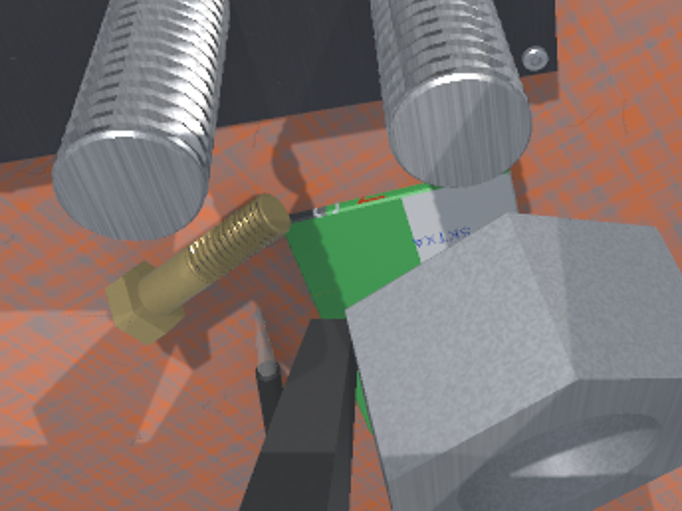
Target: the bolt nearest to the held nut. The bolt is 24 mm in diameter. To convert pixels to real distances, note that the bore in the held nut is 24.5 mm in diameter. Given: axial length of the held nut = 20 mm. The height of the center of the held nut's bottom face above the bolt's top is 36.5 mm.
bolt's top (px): (462, 135)
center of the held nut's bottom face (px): (502, 312)
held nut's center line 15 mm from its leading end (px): (544, 423)
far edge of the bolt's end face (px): (473, 185)
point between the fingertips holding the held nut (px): (526, 337)
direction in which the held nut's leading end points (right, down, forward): [-0.28, -0.71, 0.65]
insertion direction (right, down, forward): [-0.12, -0.59, 0.80]
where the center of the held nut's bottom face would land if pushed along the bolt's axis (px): (461, 135)
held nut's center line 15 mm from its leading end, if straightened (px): (525, 414)

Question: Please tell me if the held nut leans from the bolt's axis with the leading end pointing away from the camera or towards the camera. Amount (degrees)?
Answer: 12° towards

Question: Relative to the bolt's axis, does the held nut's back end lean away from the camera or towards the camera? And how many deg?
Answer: 12° away
